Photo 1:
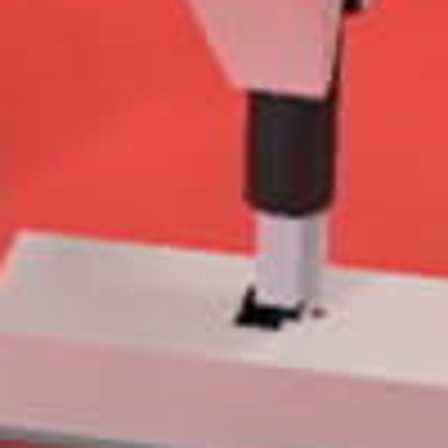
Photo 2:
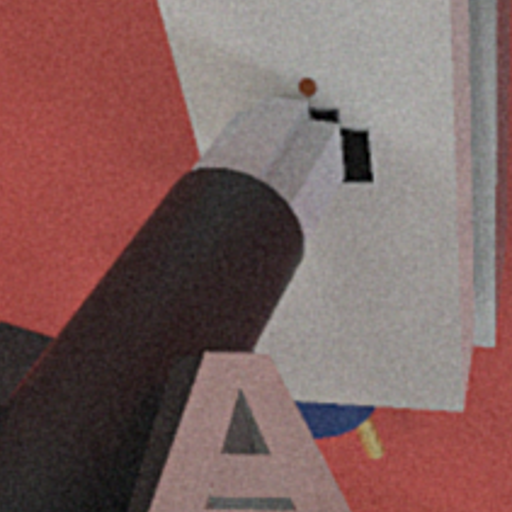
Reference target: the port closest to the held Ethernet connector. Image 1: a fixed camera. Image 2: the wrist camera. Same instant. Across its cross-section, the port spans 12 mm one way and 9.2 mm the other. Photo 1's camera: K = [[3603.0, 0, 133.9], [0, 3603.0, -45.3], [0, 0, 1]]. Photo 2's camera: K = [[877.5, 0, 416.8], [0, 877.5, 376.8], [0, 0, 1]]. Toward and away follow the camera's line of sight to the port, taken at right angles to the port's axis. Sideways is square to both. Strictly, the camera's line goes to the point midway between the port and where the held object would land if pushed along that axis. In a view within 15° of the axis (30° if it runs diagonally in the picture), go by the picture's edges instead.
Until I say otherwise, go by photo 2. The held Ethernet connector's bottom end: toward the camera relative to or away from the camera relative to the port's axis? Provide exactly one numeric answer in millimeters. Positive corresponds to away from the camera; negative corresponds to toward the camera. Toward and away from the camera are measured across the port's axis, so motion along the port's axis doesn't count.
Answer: -1.5

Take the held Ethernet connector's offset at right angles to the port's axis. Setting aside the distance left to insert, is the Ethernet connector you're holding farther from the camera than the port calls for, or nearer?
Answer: Nearer

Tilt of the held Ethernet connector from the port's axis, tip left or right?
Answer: Right

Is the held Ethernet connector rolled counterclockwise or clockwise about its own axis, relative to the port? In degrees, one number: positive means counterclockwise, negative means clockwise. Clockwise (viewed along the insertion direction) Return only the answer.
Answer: -3
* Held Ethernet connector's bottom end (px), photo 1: (285, 291)
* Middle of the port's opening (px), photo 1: (264, 308)
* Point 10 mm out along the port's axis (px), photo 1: (264, 251)
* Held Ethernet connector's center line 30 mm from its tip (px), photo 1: (292, 108)
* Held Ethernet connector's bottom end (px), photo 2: (291, 143)
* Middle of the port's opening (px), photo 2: (319, 155)
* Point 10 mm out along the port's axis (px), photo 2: (299, 208)
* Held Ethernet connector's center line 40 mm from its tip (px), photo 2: (117, 411)
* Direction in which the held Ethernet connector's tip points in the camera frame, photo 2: [0.25, -0.71, 0.66]
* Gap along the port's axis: 2.0 mm
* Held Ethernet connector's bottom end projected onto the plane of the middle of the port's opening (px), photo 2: (296, 133)
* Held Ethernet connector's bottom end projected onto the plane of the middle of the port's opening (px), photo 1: (285, 302)

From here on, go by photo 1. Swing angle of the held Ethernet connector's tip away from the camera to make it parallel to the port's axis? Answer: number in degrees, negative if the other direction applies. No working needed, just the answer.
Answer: 6

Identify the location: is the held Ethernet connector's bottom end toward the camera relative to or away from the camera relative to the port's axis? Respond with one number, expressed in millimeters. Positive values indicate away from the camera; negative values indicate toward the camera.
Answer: 1.6
